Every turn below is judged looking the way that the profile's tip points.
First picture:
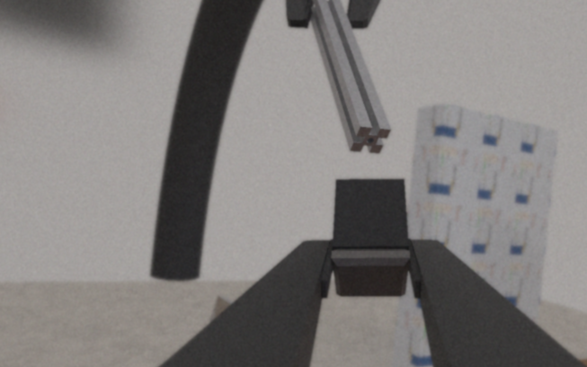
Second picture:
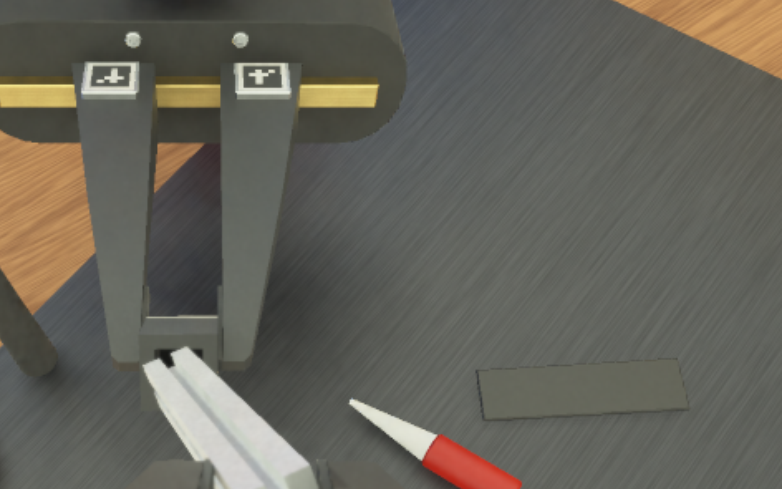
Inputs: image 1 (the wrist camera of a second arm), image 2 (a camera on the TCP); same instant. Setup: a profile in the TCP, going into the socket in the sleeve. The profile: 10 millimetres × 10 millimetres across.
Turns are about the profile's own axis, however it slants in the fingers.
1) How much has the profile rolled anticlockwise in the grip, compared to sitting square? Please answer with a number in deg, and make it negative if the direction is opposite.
20

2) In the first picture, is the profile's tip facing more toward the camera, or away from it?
Toward

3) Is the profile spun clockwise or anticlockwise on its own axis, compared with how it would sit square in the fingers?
Anticlockwise
